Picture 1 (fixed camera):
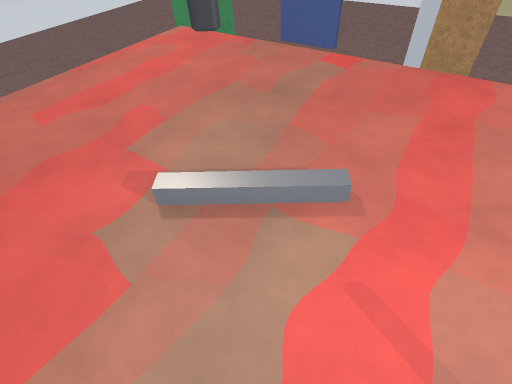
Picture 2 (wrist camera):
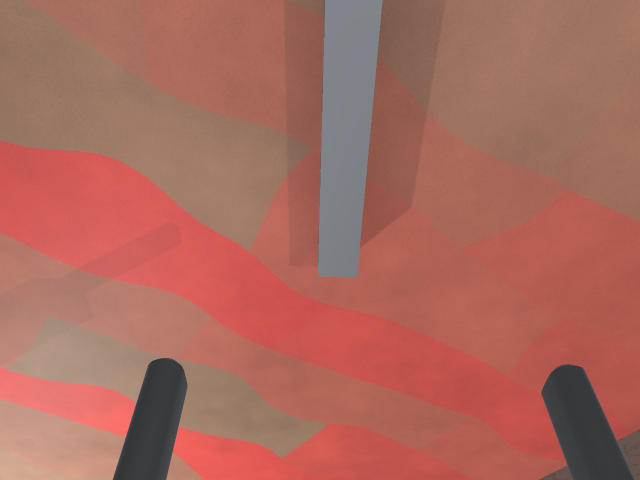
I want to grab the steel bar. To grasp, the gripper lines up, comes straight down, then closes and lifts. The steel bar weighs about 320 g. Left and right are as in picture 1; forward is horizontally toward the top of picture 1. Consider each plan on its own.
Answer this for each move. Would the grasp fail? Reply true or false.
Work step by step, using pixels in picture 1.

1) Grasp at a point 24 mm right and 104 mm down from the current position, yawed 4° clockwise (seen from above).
Open fingertips: (268, 207) and (273, 143)
Their height above the table: 22 mm
Way in: clear.
Between the pads: nothing. They close 6 mm short of it.
Answer: true

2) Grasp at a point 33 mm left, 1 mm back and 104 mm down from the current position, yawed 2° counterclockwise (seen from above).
Open fingertips: (197, 148) and (182, 212)
Their height above the table: 22 mm
Way in: clear.
Between the pads: nothing. They close 5 mm short of it.
Answer: true

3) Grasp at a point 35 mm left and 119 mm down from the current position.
Open fingertips: (183, 225) and (199, 161)
Their height above the table: 7 mm
Way in: clear.
The fingers overlap it by 10 mm from their tips.
Width at the pads: 16 mm
Once gripped, the pads press on it head-on.
Weight: about 320 g
Center of mass: (251, 187), 44 mm horizontally from the middle of where it's gripped
The pads can hold that.
Answer: false
